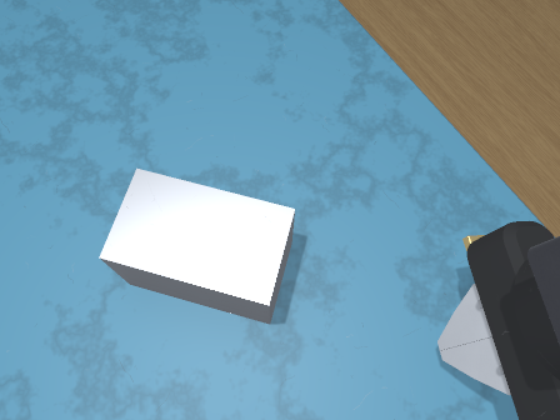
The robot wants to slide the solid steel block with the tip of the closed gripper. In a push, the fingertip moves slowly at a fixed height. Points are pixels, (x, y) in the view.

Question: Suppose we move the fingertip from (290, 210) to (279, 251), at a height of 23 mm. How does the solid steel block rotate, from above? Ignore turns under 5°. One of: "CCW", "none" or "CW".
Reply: CW
